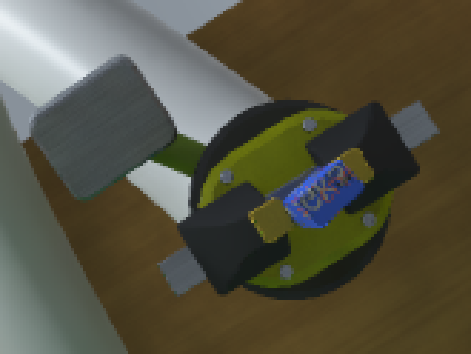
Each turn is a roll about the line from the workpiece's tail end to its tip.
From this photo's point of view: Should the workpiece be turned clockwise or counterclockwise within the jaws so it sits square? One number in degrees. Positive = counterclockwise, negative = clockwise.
-11
